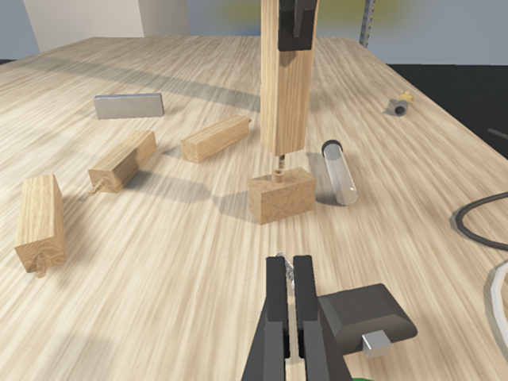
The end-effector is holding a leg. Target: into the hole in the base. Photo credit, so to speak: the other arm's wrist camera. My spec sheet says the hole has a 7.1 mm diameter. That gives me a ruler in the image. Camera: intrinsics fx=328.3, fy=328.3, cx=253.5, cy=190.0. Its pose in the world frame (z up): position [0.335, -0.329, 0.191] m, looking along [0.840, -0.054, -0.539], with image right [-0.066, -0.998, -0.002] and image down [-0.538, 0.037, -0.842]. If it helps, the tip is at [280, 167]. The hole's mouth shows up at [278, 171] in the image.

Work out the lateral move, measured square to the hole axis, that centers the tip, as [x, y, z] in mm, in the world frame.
[7.4, 0.7, 0.0]
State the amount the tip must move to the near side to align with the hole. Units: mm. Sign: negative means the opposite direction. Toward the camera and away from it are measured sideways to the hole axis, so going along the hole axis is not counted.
-7
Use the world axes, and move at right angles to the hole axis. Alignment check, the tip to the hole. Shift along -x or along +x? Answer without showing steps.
+x
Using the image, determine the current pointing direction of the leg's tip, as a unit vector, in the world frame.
[0.12, -0.02, -0.99]
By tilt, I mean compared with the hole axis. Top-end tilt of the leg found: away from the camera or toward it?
The top end is tilted 7° toward the camera.
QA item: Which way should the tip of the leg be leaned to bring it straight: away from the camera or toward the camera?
The tip should be leaned 7° toward the camera.
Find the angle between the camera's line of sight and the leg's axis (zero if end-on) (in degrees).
54
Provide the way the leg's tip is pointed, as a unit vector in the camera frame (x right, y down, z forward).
[0.01, 0.77, 0.64]
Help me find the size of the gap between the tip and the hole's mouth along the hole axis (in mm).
8
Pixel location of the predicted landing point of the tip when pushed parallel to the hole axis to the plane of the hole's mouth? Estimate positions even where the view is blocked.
[280, 176]
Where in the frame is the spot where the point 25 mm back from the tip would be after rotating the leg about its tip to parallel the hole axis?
[282, 141]
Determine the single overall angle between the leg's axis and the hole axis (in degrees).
7
